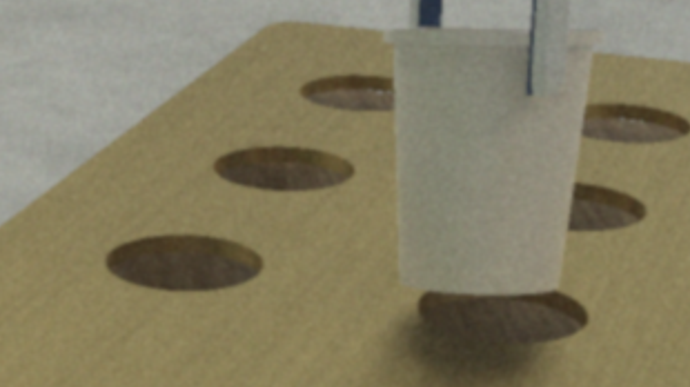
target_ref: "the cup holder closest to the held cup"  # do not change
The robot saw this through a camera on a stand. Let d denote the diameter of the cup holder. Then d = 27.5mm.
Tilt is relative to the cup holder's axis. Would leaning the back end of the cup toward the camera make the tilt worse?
No
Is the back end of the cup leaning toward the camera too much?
No
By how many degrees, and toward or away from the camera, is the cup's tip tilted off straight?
14 degrees, toward the camera.
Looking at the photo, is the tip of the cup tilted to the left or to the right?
To the right.
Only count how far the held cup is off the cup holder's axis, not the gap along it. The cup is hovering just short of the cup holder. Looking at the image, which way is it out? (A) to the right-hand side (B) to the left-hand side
B
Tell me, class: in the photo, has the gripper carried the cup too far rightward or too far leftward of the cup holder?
It has carried it too far leftward.
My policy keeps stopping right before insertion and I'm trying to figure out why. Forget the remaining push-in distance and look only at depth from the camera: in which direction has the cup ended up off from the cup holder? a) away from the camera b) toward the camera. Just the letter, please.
b
